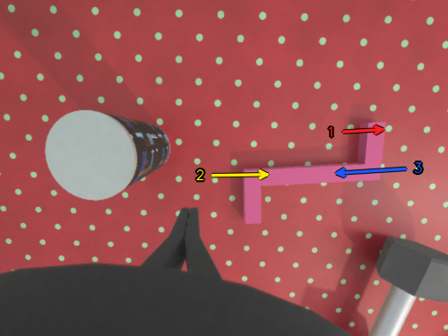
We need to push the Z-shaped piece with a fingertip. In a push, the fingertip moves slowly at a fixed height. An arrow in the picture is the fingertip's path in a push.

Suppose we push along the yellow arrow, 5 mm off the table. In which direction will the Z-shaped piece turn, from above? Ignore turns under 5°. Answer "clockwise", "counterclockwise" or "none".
none
